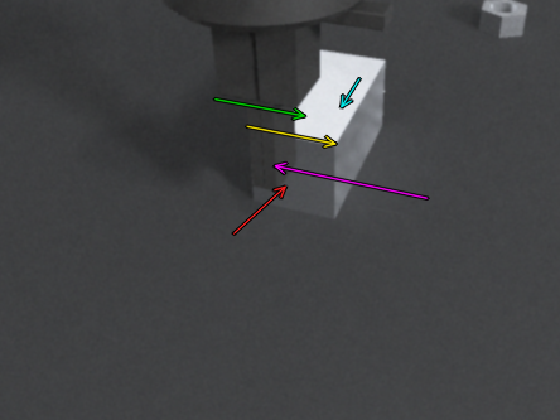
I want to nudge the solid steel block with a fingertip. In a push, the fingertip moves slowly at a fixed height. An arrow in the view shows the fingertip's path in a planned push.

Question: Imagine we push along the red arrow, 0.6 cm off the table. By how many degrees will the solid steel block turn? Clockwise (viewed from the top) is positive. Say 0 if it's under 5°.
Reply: 0
